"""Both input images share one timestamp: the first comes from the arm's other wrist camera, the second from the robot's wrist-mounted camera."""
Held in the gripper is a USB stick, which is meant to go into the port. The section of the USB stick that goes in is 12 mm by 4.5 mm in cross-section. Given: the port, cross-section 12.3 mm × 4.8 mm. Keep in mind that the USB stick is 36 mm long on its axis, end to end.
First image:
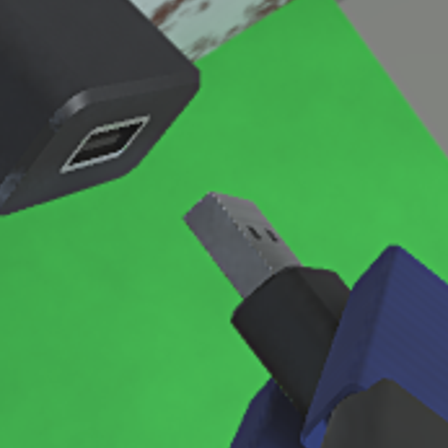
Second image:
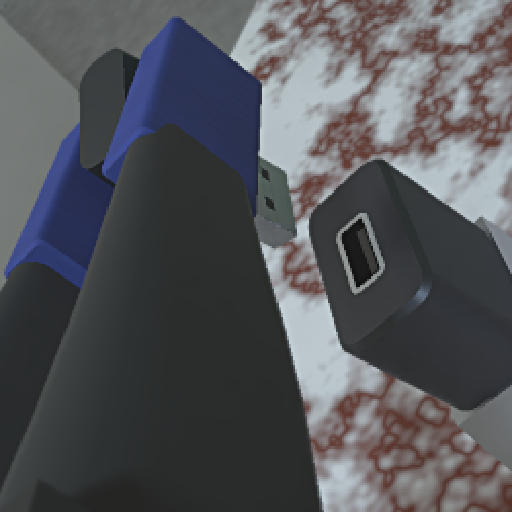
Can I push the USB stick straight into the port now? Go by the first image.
No. Tilt the USB stick's back end 7.0° toward the top of the picture and 8.5° to the far side, pivoting on its tip. Roll it 10.8° counterclockwise, as seen from its back end. Shift the USB stick 3.8 mm toward the bottom of the picture and 1.8 mm to the near side. Then guide it straight in.
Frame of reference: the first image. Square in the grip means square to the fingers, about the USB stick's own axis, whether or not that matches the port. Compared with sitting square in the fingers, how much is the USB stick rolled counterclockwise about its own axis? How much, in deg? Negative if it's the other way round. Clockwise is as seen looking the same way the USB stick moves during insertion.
-11.3
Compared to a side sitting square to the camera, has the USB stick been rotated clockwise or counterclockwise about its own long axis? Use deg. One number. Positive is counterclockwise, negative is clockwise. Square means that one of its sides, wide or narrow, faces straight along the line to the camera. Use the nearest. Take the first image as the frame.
15.2
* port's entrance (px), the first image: [106, 142]
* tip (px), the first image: [217, 208]
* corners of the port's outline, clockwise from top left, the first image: [91, 133], [144, 120], [120, 151], [66, 166]
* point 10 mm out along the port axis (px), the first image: [168, 206]
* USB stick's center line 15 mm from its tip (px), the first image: [299, 314]
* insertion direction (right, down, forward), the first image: [-0.71, -0.70, 0.07]
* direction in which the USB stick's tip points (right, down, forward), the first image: [-0.63, -0.74, 0.23]
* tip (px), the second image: [281, 209]
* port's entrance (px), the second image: [359, 252]
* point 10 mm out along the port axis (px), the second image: [314, 223]
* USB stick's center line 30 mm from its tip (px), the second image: [133, 125]
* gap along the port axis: 13.6 mm
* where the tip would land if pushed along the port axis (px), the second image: [343, 248]
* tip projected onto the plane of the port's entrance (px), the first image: [133, 122]
